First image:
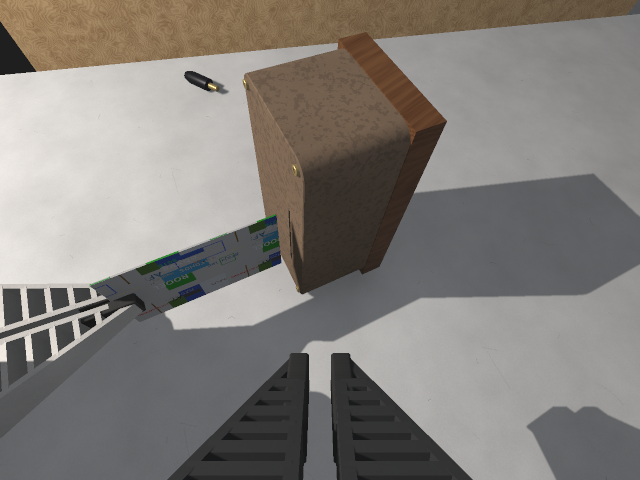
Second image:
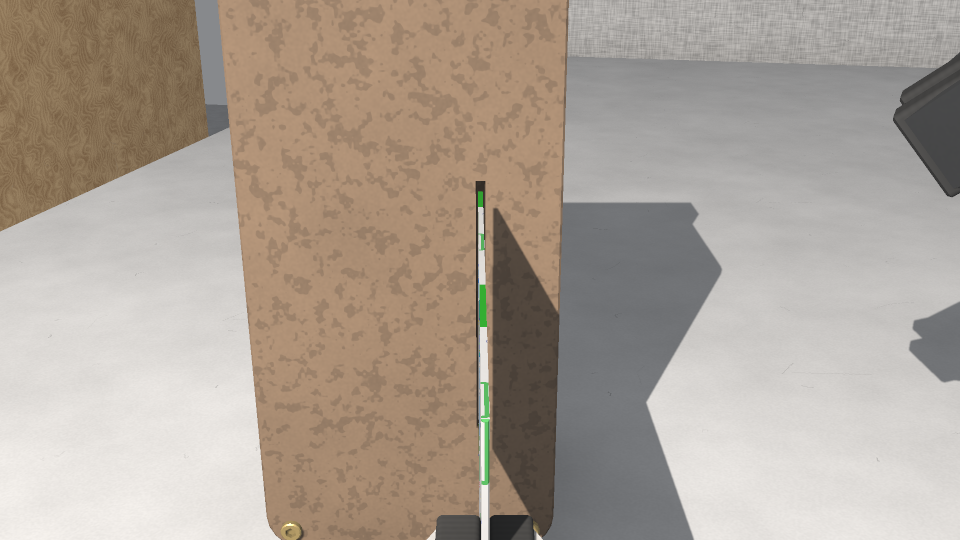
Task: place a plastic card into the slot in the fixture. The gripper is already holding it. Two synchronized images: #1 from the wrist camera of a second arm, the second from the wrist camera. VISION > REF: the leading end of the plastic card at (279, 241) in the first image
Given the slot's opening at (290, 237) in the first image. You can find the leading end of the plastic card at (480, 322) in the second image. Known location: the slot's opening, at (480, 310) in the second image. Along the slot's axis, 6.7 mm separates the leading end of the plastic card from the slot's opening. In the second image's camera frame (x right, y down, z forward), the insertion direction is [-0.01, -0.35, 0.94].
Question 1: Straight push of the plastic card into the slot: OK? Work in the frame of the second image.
Yes. It's lined up and straight, so slide it straight in.
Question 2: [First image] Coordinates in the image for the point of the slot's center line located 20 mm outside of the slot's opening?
(256, 250)
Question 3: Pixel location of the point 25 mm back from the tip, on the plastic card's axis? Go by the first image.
(236, 258)
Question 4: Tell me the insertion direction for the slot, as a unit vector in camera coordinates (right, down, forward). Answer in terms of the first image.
[0.90, -0.36, 0.25]
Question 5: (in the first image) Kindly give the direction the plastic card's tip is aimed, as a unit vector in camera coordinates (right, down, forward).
[0.89, -0.37, 0.26]
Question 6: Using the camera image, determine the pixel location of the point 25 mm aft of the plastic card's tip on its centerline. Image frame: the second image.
(481, 380)
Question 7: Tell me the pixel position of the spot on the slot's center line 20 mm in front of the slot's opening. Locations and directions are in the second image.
(480, 353)
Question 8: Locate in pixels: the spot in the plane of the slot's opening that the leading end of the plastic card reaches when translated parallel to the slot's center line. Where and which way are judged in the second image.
(480, 308)
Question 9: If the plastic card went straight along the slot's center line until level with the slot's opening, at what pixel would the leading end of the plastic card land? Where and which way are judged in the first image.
(290, 237)
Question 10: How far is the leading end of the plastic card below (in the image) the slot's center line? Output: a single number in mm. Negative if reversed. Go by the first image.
0
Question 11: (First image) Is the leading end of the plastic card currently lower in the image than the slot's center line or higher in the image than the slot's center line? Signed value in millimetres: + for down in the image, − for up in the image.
0
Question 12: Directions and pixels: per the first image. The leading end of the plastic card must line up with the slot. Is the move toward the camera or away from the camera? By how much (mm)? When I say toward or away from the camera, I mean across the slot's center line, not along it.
0 mm
